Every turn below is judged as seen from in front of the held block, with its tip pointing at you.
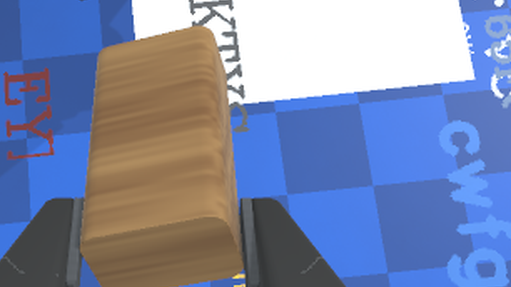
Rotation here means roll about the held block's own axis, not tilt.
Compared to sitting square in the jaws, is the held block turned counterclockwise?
no

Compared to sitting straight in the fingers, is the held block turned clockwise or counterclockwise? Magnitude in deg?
16.5 degrees clockwise
